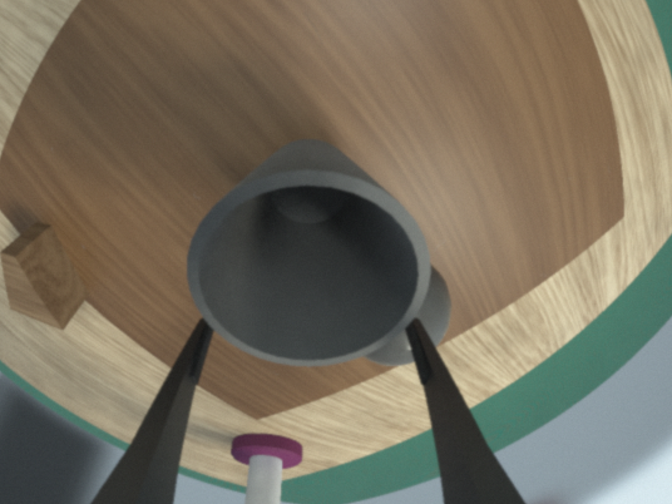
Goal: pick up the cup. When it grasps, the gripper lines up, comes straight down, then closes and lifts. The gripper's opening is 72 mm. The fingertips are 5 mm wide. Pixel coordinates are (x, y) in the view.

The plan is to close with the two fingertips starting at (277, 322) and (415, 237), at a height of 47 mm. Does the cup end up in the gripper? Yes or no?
No
